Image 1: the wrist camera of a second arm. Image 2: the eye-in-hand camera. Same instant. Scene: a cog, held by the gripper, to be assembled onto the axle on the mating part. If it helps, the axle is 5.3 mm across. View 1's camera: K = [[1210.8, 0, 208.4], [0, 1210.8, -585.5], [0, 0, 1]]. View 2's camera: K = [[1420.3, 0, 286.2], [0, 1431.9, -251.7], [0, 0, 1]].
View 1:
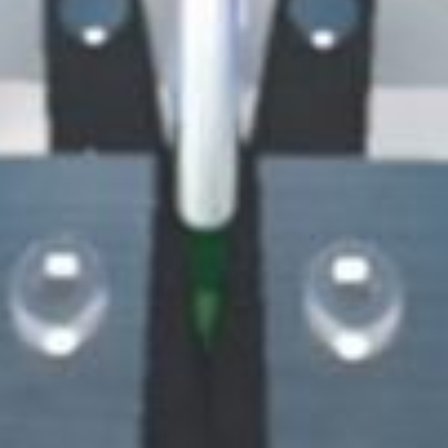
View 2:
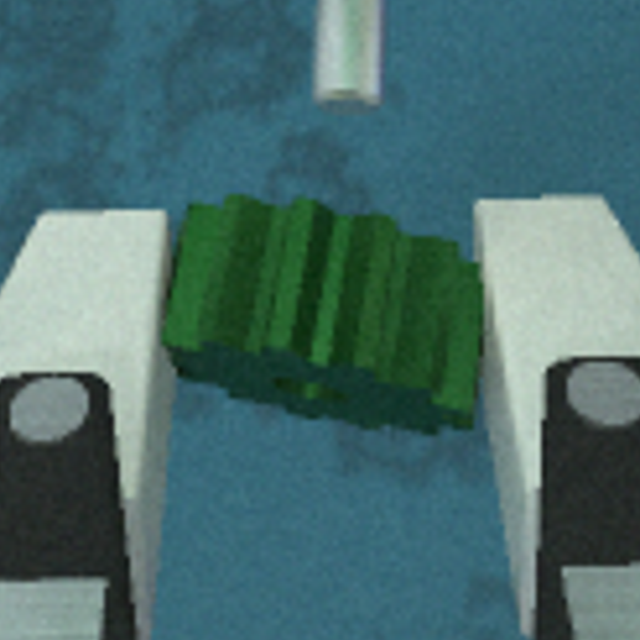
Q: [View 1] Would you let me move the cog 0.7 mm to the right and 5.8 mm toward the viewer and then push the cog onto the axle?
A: No. Swing the cog's tail end 8° to the right and 4° away from the viewer, pivoting on its leading end. Then make that move, and push it straight on.
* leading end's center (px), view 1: (200, 201)
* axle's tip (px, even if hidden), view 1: (206, 202)
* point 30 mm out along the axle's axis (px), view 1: (204, 387)
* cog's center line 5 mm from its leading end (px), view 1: (193, 236)
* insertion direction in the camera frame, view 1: [0.01, -0.92, -0.40]
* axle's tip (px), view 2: (348, 107)
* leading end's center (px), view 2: (335, 250)
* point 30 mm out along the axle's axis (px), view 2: (331, 597)
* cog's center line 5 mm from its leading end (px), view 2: (322, 323)
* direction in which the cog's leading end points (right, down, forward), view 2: [0.20, -0.81, 0.55]
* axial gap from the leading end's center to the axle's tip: 8.7 mm
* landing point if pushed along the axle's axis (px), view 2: (339, 129)
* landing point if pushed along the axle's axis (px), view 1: (200, 145)
